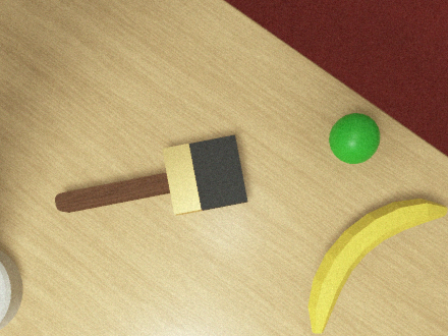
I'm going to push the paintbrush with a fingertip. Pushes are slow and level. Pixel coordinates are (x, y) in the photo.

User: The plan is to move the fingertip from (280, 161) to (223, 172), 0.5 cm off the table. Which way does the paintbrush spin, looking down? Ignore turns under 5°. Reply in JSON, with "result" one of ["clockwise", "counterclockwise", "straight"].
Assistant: {"result": "straight"}
